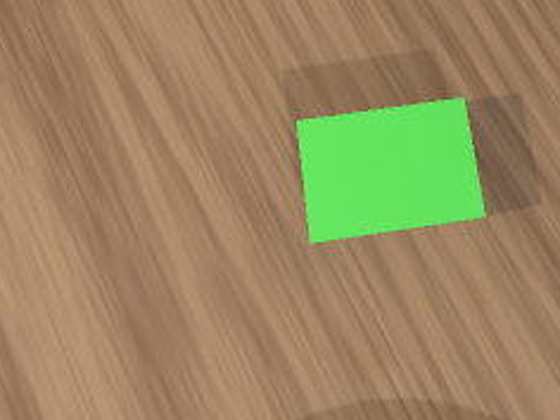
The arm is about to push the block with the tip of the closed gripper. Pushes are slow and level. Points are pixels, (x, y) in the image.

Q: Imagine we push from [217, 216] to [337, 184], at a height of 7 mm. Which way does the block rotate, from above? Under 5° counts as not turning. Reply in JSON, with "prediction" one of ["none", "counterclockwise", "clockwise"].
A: {"prediction": "none"}
